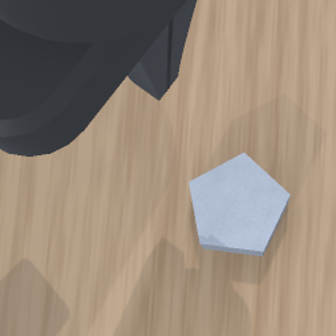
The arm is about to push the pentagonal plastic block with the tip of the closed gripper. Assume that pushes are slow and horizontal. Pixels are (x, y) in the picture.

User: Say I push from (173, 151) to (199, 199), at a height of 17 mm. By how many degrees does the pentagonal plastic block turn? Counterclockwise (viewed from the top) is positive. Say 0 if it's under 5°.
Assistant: 22
